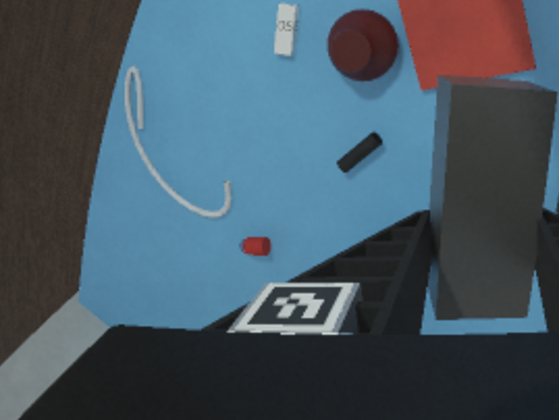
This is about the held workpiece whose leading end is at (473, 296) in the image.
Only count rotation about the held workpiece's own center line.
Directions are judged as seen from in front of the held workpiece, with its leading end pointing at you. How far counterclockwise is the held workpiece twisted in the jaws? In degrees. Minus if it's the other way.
-11.1

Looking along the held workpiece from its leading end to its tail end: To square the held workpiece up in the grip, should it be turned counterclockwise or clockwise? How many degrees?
11.1° counterclockwise
